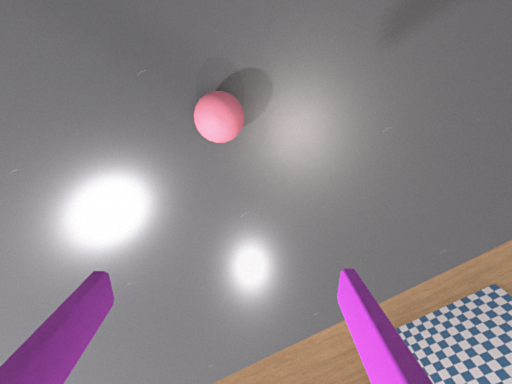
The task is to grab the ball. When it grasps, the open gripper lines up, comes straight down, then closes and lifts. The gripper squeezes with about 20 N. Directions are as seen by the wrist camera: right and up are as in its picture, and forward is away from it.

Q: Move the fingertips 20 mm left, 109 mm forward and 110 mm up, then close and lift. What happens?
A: It's held firmly, and lifts cleanly.
